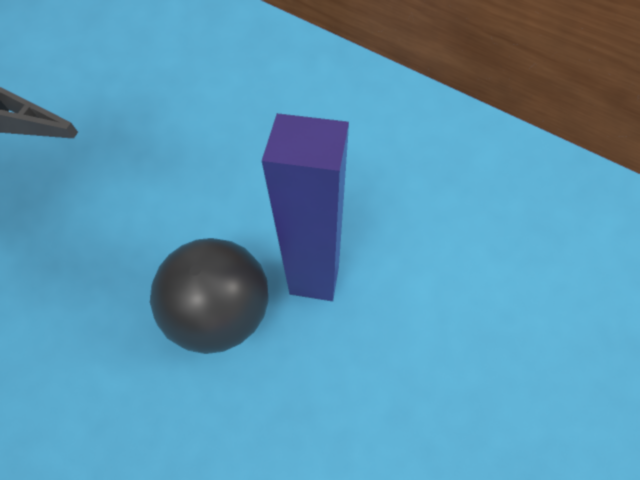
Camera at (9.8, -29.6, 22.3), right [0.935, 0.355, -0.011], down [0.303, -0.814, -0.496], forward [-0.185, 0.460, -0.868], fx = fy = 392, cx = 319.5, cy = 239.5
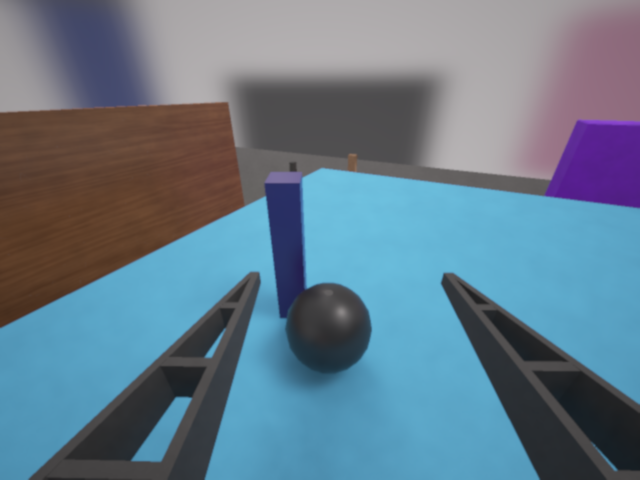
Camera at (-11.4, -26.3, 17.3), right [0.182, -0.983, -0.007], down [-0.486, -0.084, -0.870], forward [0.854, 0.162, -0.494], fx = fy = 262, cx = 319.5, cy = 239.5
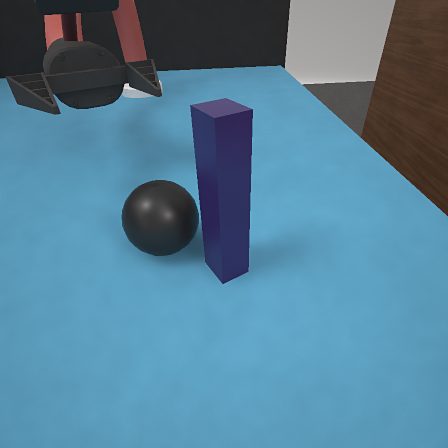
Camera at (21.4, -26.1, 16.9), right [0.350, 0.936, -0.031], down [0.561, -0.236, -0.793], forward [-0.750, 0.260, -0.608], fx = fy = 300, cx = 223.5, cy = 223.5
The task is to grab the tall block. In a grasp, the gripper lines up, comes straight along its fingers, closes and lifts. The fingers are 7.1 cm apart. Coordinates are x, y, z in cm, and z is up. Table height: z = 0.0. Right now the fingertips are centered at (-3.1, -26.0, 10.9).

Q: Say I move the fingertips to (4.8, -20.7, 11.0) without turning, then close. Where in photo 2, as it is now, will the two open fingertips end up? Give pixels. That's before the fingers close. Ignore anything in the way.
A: (231, 197) and (335, 197)

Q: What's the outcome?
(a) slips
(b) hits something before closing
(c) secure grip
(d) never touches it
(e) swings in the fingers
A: c

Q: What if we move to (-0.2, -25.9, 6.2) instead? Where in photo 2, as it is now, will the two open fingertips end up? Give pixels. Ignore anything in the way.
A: (287, 311) and (411, 312)

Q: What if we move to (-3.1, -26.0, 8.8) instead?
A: (266, 315) and (431, 317)

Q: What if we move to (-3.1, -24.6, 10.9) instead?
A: (228, 274) and (405, 275)
